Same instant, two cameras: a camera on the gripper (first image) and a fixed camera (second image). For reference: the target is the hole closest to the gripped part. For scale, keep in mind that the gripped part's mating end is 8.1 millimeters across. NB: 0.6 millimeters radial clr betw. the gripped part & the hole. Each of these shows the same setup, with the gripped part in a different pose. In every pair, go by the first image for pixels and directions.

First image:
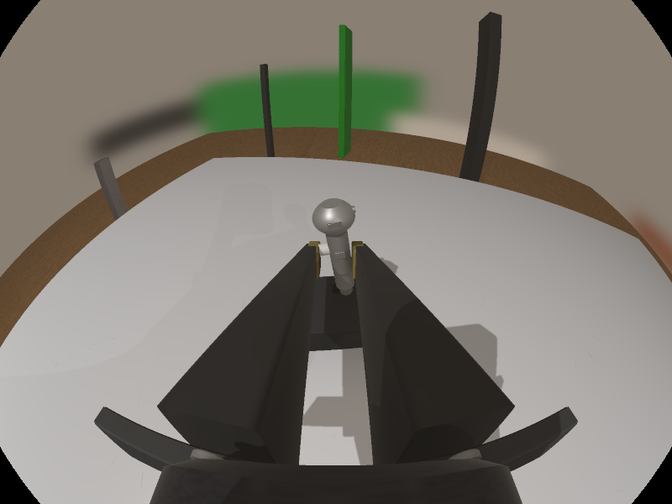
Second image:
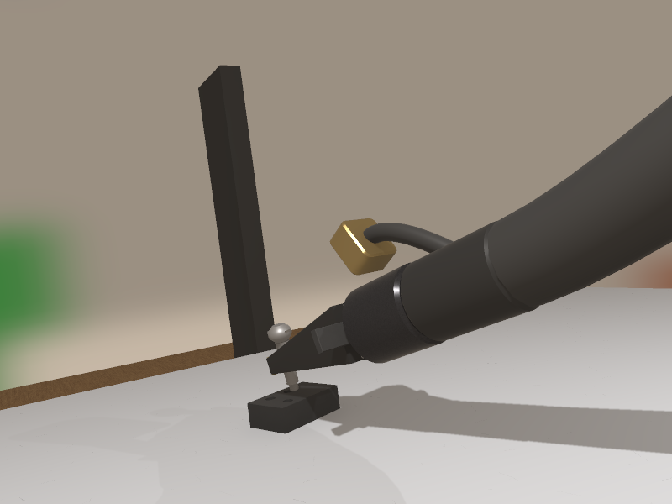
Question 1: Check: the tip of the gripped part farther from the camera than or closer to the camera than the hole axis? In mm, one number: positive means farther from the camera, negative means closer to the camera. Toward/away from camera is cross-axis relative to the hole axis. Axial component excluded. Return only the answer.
-2.6
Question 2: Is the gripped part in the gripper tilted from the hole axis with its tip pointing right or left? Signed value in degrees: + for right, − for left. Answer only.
+8
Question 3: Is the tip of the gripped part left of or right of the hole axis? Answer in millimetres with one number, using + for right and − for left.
+5.5
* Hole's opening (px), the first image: [338, 288]
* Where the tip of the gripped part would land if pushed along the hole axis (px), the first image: [346, 291]

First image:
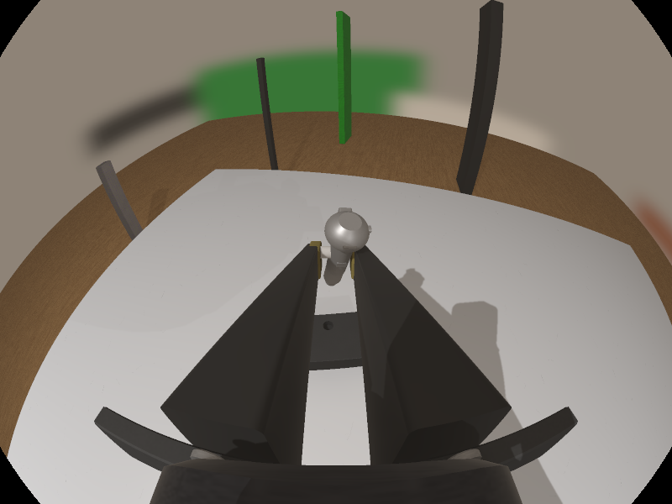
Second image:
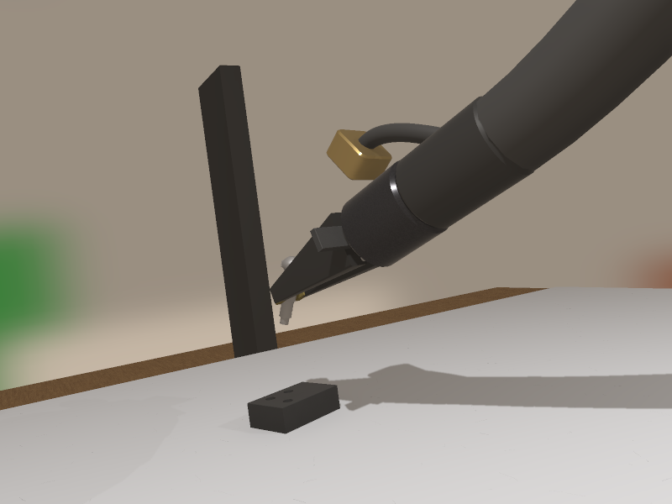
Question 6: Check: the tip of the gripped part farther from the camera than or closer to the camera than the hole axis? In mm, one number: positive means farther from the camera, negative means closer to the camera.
-0.8
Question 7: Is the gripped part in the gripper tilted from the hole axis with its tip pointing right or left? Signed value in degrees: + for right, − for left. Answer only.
-9
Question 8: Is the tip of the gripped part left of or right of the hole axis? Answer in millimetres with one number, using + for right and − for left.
+4.9
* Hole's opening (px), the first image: [328, 325]
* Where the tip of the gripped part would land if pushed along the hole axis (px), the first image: [333, 325]

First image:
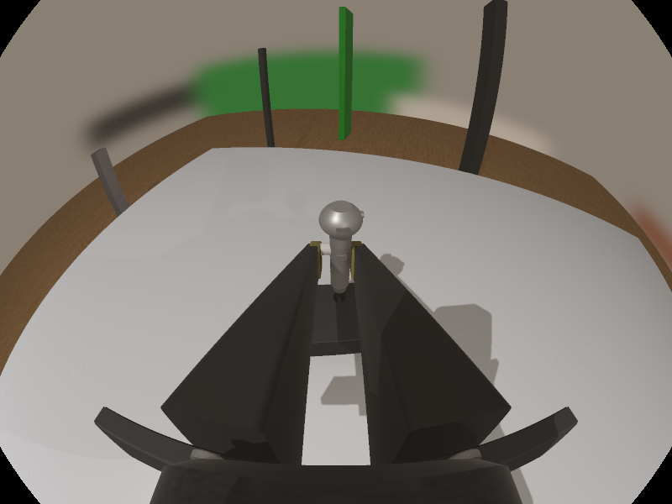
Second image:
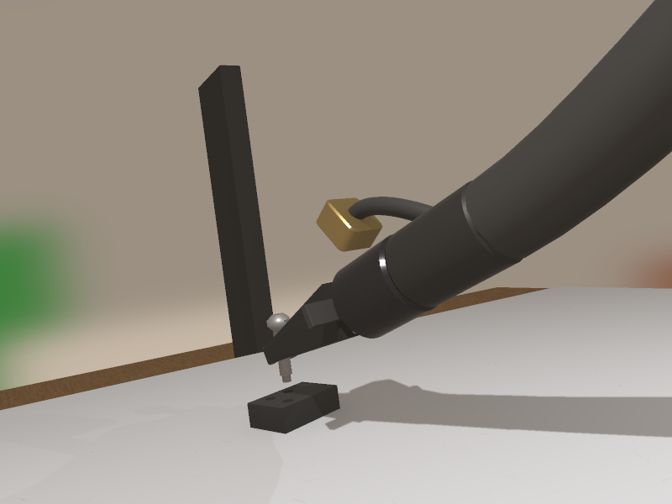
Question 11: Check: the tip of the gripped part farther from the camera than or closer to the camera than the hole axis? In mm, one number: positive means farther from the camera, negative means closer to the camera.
0.0
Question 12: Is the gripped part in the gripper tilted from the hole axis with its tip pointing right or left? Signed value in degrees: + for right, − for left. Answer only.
0
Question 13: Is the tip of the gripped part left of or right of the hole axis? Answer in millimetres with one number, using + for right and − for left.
0.0
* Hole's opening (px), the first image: [339, 297]
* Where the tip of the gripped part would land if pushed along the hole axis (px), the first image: [339, 297]

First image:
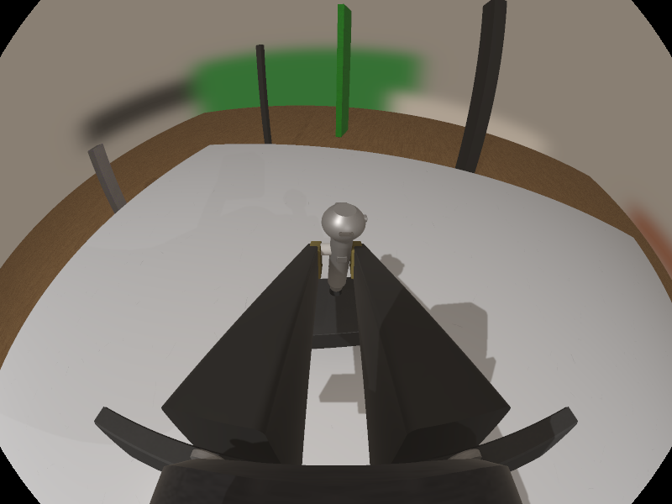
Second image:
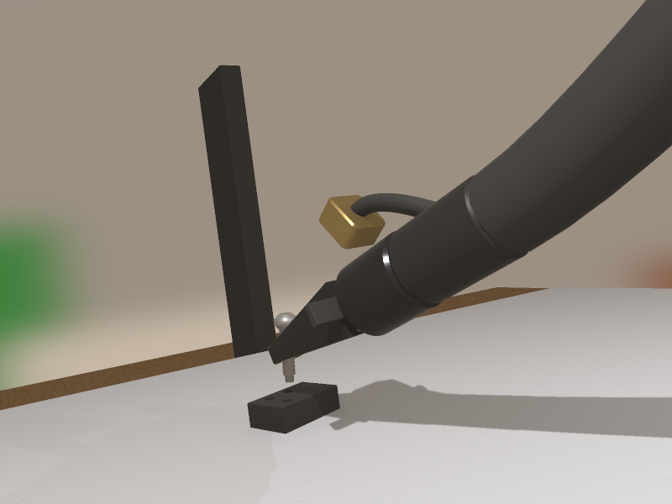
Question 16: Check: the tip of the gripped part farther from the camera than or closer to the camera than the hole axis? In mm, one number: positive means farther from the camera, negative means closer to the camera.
-3.8
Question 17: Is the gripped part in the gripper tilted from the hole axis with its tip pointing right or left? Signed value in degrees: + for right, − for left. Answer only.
-3
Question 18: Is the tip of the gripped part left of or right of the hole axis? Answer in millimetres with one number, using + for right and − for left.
+0.2
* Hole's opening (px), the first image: [335, 290]
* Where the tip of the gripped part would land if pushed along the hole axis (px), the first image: [335, 295]

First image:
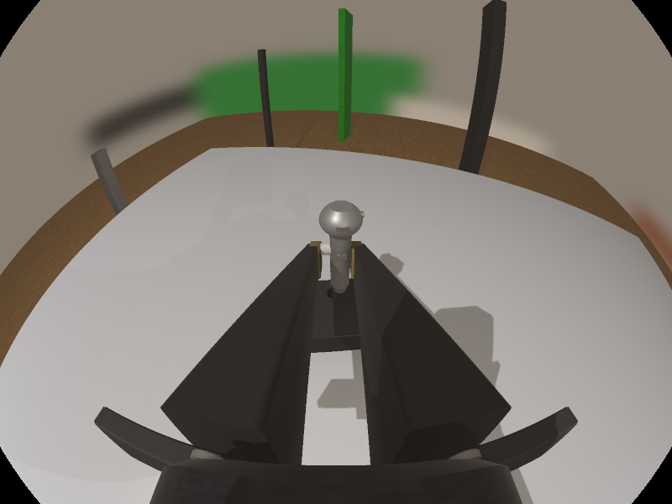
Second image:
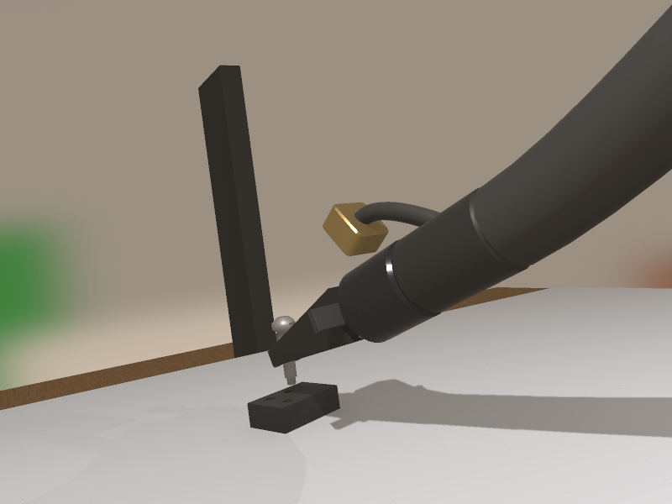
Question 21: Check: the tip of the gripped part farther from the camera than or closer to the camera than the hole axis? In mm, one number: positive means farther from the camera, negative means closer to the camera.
-1.3
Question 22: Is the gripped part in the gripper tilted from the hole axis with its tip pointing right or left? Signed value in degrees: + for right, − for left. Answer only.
0
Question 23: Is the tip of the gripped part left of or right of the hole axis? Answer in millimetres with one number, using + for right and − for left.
+4.2
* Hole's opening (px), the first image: [333, 292]
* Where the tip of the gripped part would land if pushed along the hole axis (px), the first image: [339, 294]

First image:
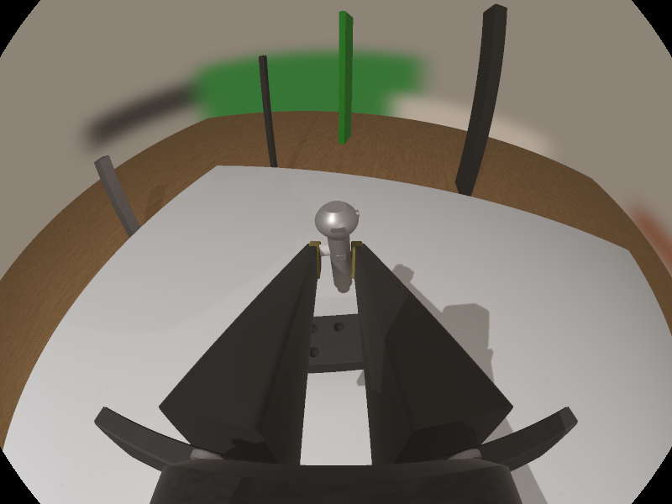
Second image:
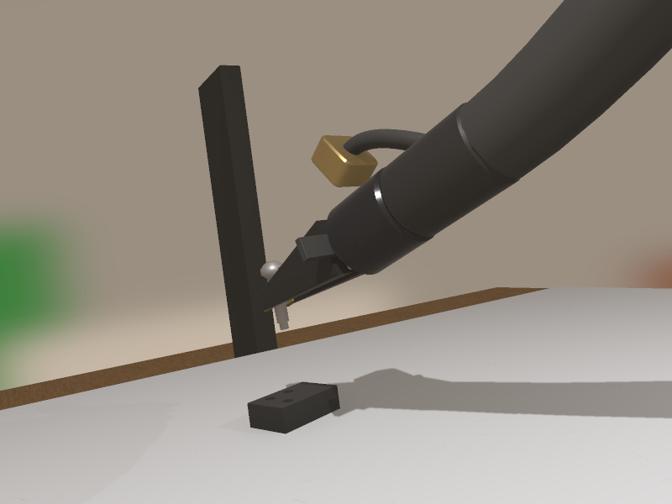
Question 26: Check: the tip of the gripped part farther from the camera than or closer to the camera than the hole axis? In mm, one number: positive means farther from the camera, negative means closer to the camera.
-3.5
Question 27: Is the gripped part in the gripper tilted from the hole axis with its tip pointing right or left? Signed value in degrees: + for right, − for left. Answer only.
+5
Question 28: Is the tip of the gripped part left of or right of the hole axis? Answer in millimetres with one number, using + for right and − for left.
+2.6
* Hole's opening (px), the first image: [338, 326]
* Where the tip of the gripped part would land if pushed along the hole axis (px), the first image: [341, 330]
